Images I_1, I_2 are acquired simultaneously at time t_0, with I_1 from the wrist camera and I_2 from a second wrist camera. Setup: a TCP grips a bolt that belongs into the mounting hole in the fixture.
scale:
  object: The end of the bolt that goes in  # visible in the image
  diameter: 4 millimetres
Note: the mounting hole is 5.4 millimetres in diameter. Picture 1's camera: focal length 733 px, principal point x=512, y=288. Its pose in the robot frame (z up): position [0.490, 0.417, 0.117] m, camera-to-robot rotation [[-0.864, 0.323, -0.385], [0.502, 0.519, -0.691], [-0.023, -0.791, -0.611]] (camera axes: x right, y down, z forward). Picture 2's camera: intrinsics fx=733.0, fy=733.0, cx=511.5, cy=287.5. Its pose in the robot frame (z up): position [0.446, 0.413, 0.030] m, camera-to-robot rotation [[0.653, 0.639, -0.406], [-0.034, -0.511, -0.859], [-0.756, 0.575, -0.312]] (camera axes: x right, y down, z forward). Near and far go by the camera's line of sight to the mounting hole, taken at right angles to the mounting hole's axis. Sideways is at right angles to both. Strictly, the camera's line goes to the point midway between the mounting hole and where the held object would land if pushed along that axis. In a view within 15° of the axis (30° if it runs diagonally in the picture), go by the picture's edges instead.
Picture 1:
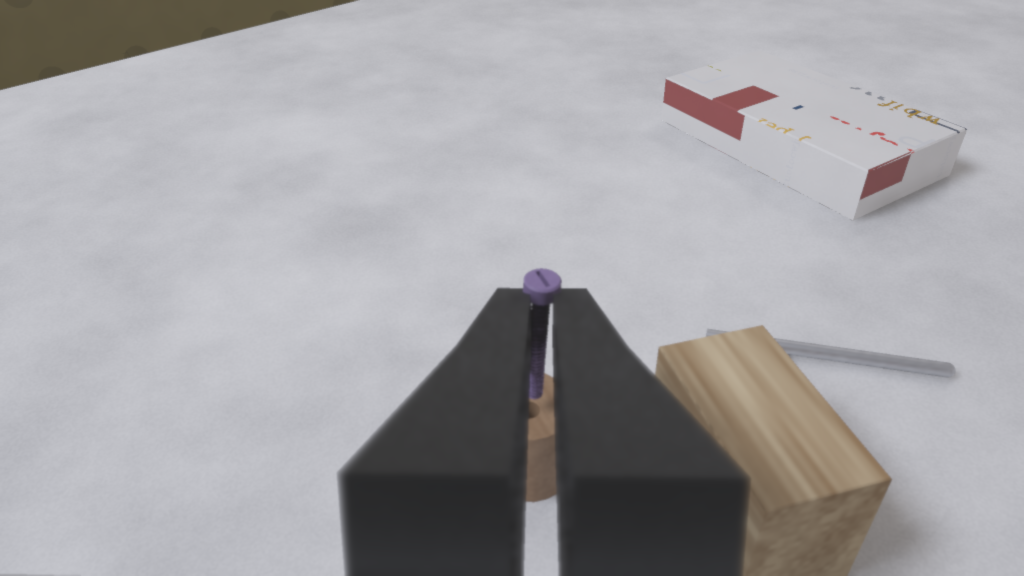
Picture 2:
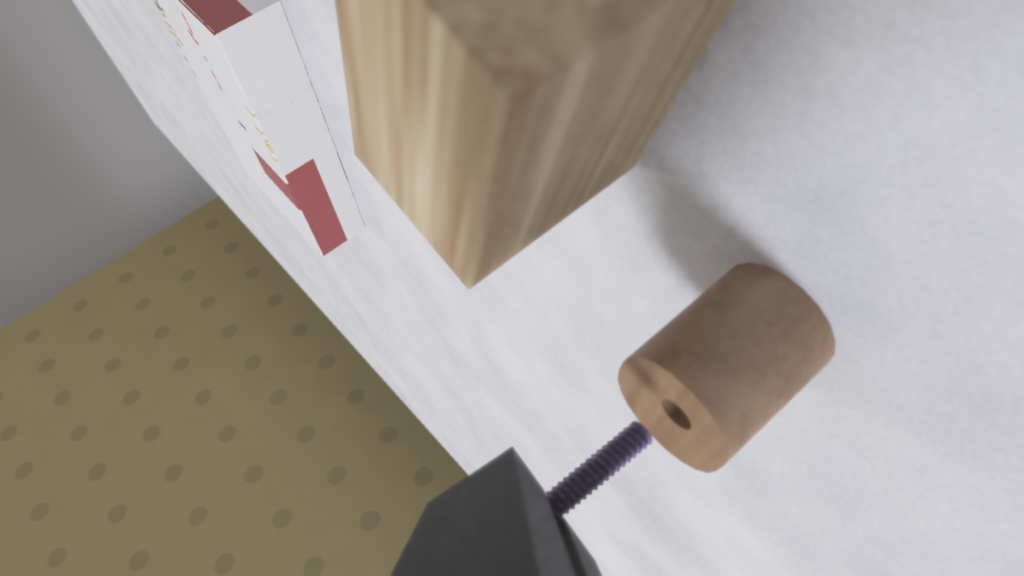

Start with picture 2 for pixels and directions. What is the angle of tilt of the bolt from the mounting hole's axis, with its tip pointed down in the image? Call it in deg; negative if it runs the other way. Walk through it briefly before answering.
Tip at x=643, y=431
10 mm back along its center line: x=587, y=477
If it were straight, that would be at x=589, y=480
The difference has a component of 3.3 px up in the image
At about 7.95 px/mm, that's 3.3 / 7.95 = 0.4 mm
Its tail end leans asin(0.4 / 10) = 2° that way, so its tip points down in the image
Final answer: 2
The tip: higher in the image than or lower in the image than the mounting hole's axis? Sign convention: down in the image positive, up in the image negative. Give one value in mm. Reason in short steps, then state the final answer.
Tip at x=643, y=431, mounting hole at x=676, y=414
Gap along the axis ≈ 5.4 mm
Pushed straight in, it lands at x=670, y=406
Its miss has a component of 9.4 px up in the image
Scale that way ≈ 7.57 px/mm
Offset = 9.4 / 7.57 = 1.2 mm
Final answer: -1.2
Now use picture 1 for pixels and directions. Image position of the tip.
x=534, y=393
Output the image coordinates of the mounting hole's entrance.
x=528, y=410
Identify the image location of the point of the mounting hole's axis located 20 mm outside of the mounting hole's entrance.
x=527, y=345
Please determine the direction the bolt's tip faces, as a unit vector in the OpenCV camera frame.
[-0.03, 0.77, 0.63]
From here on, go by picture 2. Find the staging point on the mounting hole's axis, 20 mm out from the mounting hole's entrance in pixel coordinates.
x=569, y=512
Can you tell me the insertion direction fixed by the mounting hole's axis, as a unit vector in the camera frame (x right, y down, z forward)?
[0.76, -0.58, 0.31]
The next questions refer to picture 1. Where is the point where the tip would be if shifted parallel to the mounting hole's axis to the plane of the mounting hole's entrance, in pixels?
x=534, y=410
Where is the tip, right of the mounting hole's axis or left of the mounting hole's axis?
right
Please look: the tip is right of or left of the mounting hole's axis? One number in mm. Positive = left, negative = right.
-1.3
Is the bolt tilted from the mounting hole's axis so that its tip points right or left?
left
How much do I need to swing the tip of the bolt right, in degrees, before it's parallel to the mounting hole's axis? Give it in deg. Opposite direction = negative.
3
